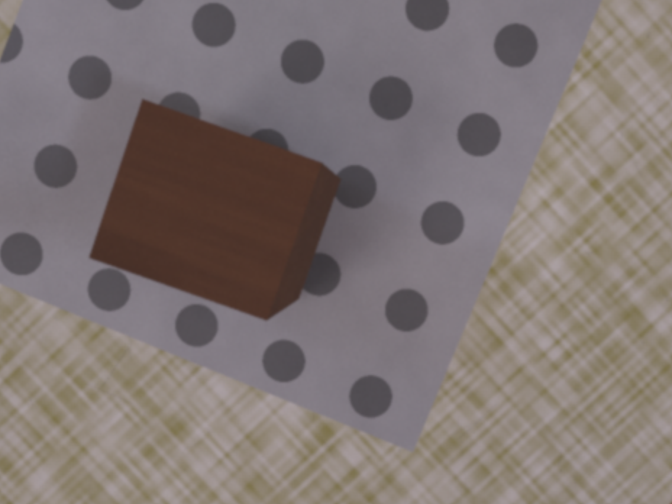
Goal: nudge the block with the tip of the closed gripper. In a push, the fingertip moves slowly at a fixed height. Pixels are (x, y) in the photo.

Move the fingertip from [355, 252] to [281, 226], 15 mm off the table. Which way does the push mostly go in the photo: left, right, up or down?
left

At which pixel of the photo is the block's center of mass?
[231, 213]

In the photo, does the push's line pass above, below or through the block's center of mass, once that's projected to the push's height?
Through it

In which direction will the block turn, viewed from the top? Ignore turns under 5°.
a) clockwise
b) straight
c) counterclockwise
b
